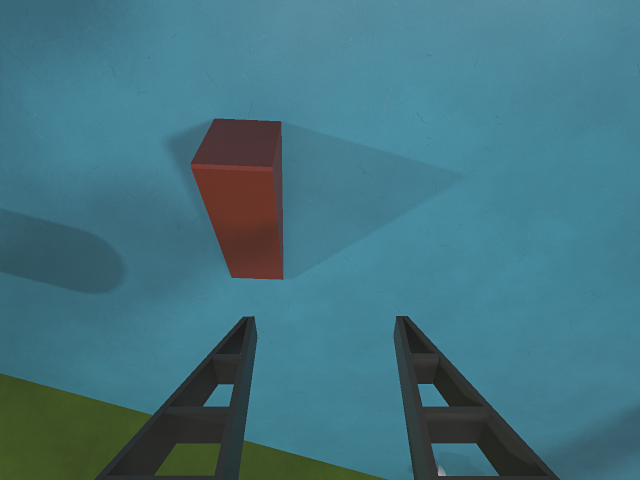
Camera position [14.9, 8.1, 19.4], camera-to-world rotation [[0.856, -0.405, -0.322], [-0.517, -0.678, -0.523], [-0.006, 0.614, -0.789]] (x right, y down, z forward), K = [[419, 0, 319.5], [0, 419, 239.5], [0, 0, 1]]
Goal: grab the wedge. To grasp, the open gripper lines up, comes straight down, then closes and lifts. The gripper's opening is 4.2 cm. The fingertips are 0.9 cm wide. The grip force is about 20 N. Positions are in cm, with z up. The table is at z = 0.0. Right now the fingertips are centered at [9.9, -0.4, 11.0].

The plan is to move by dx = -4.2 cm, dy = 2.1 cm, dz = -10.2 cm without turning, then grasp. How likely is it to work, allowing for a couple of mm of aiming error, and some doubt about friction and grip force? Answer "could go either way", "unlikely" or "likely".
unlikely

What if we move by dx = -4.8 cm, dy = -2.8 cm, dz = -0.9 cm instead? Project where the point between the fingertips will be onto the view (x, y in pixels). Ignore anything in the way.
[256, 391]

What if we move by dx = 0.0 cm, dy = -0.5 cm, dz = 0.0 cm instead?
[334, 336]
